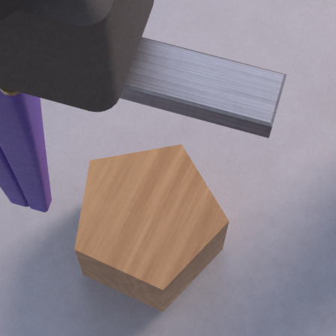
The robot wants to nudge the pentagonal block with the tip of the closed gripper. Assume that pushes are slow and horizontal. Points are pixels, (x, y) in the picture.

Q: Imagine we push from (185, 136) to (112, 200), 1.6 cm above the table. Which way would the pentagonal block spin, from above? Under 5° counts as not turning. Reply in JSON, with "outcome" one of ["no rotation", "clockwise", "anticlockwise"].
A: {"outcome": "anticlockwise"}
